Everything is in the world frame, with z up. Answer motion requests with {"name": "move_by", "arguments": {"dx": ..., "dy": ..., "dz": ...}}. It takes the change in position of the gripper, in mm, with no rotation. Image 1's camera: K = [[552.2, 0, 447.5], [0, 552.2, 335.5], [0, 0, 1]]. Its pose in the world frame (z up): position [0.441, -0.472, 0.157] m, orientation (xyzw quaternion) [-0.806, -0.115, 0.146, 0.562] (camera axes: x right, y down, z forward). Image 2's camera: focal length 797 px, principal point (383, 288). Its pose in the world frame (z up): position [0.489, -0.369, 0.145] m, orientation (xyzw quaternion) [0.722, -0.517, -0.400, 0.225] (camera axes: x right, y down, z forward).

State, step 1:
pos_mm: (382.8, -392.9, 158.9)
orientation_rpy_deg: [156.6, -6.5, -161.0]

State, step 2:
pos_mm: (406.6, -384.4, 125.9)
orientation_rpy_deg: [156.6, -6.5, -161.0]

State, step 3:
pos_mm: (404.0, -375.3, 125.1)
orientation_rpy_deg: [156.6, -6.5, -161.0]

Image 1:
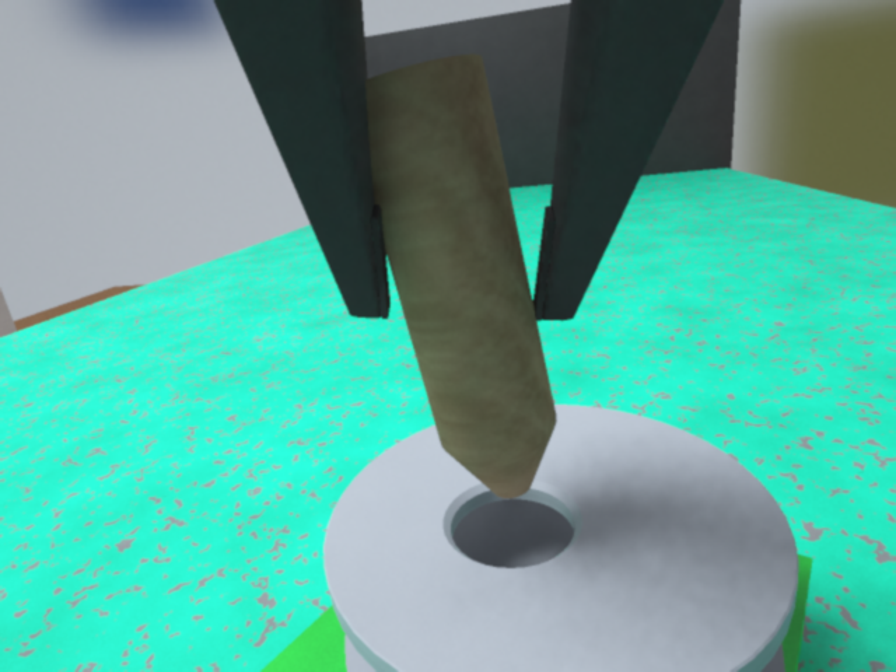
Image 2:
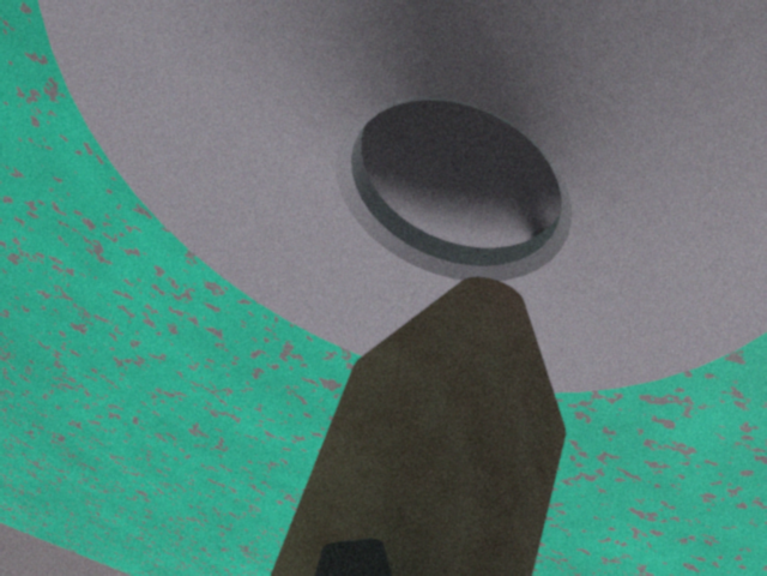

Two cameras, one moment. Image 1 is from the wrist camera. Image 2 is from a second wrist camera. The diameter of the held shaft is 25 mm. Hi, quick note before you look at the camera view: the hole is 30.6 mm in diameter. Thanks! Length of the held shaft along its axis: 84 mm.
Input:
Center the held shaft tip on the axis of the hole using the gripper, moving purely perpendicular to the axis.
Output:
{"name": "move_by", "arguments": {"dx": -3.9, "dy": 9.8, "dz": 0.0}}
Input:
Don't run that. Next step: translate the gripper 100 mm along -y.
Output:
{"name": "move_by", "arguments": {"dx": 0.0, "dy": -100.0, "dz": 0.0}}
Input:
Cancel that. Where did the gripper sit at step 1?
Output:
(382.8, -392.9, 158.9)
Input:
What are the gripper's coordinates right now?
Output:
(404.0, -375.3, 125.1)
